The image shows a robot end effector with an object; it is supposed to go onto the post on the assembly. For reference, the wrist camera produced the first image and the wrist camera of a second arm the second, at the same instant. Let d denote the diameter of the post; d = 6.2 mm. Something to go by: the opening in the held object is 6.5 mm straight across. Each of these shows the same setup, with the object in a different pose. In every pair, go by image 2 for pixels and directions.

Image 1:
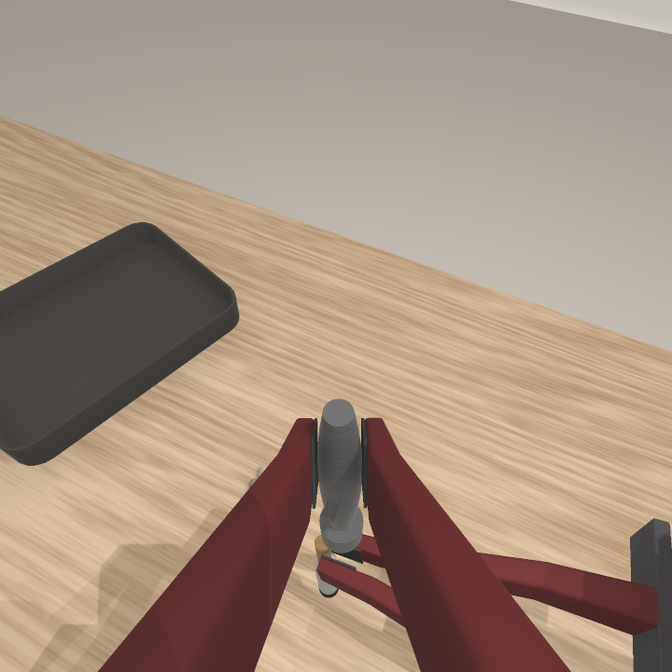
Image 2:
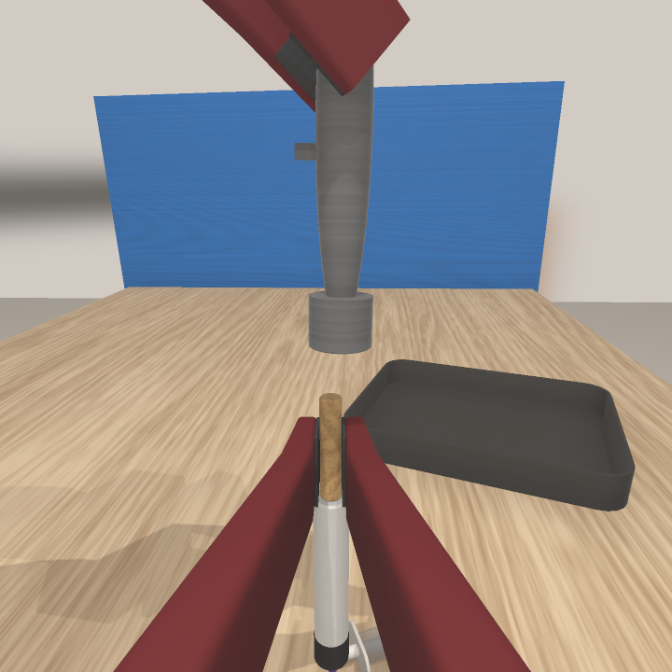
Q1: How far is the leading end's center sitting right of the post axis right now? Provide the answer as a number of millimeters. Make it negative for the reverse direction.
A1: 2.4
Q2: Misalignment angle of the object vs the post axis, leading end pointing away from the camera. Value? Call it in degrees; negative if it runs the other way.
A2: 0
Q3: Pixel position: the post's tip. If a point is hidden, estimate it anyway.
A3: (330, 396)

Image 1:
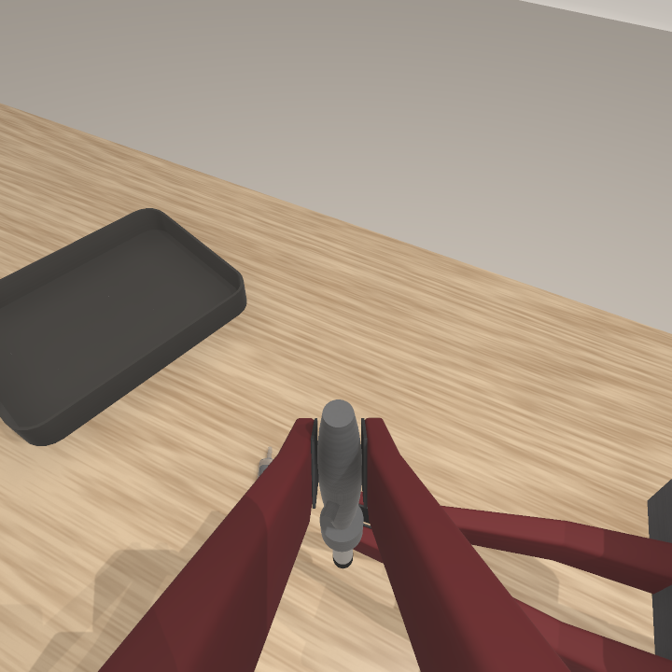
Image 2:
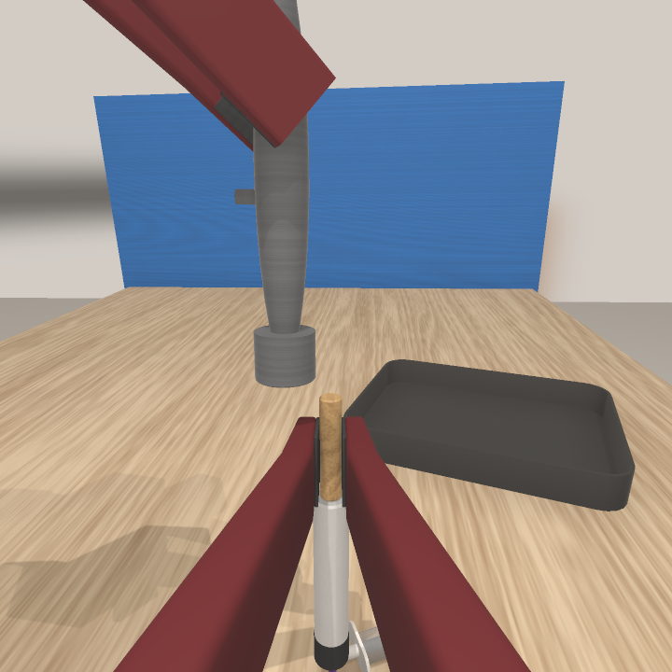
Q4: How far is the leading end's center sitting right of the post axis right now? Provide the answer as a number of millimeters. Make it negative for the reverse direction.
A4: -11.6
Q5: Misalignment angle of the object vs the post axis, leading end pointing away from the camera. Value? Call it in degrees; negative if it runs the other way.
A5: 0
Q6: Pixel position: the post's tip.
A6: (330, 396)

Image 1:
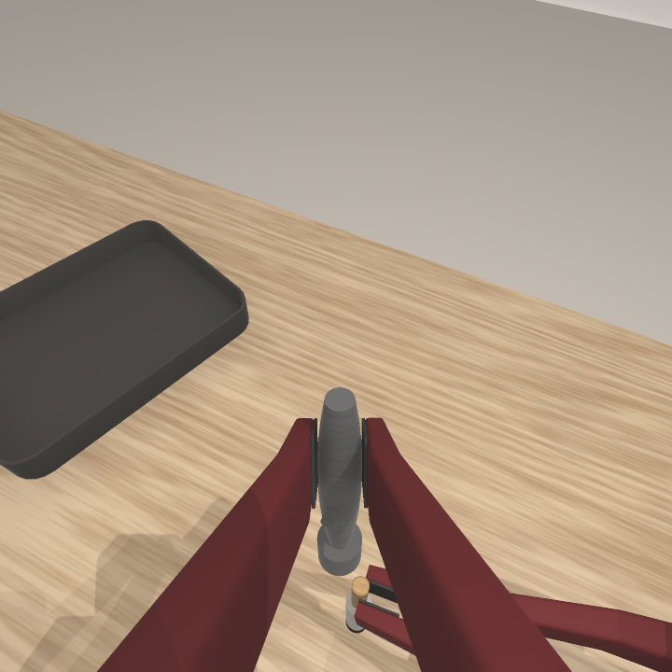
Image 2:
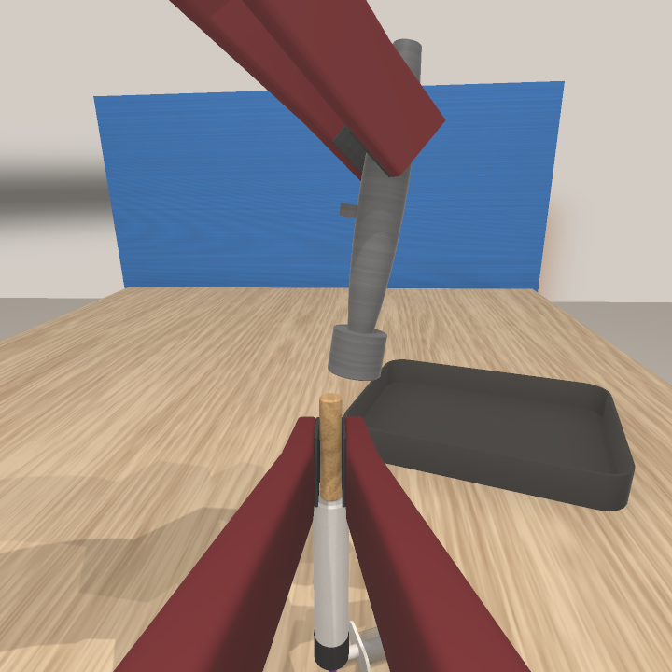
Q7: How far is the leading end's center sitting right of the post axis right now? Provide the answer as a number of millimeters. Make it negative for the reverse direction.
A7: 6.3
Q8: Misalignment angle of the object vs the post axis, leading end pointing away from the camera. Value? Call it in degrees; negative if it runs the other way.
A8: -2
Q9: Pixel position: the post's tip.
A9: (330, 396)

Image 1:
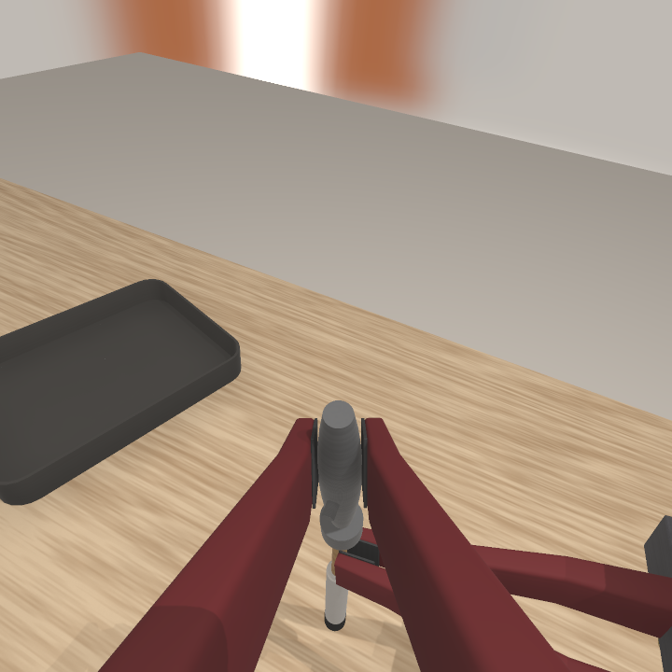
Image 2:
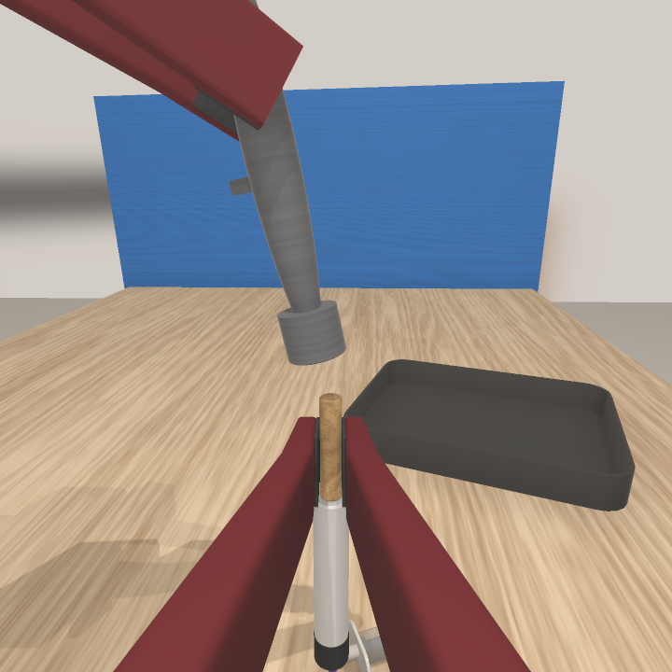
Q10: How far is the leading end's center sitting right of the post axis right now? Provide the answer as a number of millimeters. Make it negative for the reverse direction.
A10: -3.4
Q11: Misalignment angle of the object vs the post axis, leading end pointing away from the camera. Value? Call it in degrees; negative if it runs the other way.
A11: 1
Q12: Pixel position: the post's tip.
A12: (330, 396)
